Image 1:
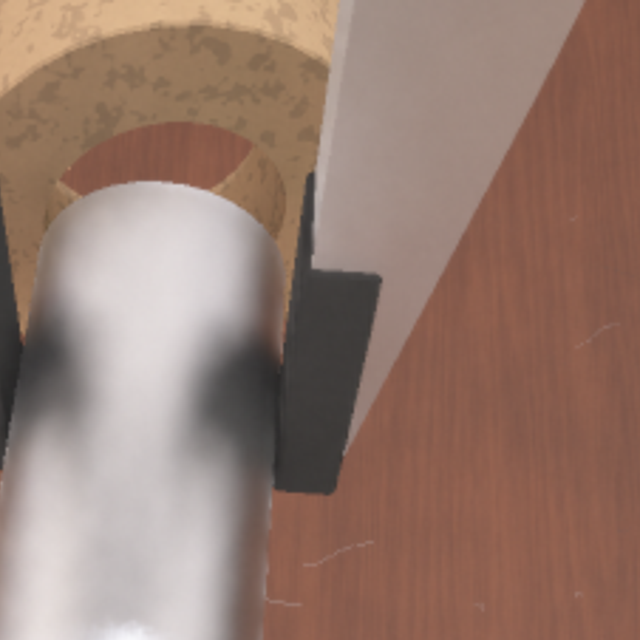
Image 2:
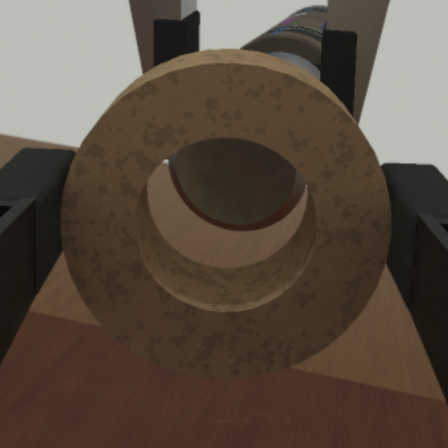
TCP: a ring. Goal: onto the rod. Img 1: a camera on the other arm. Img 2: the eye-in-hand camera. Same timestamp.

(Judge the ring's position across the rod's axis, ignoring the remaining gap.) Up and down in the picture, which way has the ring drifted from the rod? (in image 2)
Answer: Down
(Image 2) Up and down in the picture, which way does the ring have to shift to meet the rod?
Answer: Up
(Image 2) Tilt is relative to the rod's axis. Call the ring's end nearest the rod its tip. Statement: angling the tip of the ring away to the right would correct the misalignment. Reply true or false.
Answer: true
